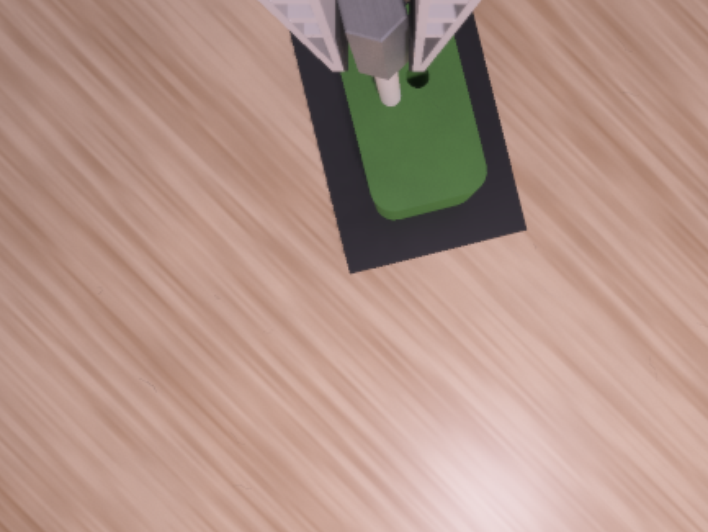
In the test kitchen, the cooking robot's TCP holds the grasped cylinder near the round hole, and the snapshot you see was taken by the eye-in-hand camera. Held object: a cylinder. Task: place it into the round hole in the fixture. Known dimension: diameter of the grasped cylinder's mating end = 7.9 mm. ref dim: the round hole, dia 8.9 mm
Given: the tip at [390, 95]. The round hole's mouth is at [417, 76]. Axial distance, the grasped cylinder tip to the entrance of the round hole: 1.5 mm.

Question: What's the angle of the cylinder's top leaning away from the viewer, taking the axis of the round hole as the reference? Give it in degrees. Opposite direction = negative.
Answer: -0.4

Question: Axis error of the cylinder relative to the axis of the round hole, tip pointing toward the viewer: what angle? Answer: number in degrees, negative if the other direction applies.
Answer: -0.4

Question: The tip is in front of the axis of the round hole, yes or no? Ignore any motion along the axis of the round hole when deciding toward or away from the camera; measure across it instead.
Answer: yes

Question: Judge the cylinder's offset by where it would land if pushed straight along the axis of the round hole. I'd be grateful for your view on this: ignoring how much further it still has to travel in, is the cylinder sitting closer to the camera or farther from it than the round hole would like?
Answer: closer

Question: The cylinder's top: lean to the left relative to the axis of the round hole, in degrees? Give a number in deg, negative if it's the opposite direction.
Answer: +2.7

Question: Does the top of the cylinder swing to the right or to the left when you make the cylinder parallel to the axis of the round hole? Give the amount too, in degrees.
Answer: 2.7° right

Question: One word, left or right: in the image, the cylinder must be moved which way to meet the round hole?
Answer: right

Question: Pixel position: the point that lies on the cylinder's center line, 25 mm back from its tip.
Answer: [385, 73]

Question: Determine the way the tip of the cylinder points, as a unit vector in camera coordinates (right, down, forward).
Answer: [0.05, -0.01, 1.00]

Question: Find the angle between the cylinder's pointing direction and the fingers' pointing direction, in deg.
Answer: 2.7

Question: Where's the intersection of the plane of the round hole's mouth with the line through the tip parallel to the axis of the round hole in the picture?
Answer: [390, 97]

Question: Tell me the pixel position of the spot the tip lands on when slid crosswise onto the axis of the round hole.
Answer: [417, 75]

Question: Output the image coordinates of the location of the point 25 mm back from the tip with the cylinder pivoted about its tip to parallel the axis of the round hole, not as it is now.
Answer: [389, 72]
